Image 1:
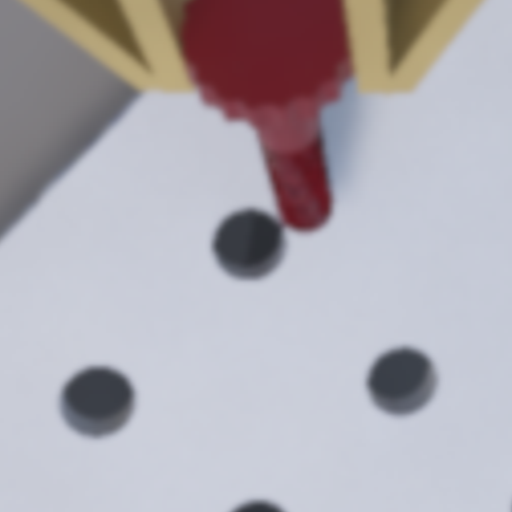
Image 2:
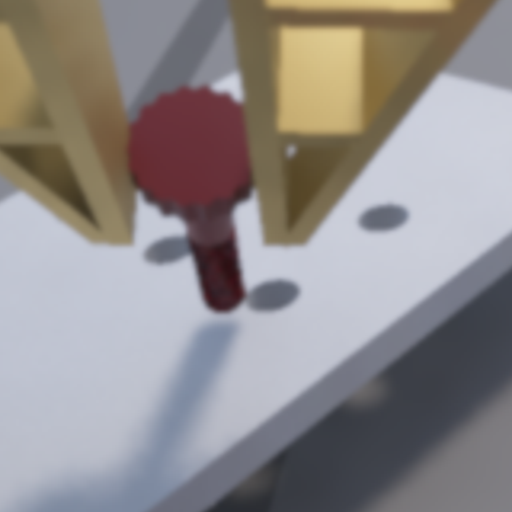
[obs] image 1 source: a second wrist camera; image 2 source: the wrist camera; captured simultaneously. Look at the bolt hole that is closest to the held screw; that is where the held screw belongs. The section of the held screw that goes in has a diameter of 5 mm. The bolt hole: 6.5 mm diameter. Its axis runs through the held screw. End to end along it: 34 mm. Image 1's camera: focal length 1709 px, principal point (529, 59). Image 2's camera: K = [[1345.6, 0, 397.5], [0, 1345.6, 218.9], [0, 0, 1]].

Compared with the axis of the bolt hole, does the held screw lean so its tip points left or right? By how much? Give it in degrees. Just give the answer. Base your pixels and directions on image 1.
Right, 8°
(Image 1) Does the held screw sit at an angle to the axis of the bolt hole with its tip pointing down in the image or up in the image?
Down
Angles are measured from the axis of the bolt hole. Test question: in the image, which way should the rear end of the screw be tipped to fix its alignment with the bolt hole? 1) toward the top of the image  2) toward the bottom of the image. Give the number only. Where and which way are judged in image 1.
2
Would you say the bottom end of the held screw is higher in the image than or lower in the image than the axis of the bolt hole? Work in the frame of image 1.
Higher
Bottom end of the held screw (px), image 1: (305, 207)
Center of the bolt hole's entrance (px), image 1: (249, 244)
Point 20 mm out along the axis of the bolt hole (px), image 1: (265, 308)
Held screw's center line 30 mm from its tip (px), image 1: (273, 54)
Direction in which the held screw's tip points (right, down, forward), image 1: [-0.04, 0.43, 0.90]
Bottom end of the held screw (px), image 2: (223, 294)
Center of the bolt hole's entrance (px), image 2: (272, 295)
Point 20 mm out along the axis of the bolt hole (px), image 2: (235, 140)
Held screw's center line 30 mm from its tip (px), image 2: (198, 166)
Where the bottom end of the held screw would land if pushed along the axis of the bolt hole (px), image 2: (230, 321)
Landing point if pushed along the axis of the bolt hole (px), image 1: (301, 198)
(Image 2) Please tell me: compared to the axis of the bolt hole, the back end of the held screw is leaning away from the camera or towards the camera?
Towards
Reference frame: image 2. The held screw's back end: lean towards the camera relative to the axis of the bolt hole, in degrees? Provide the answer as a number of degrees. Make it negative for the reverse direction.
+35
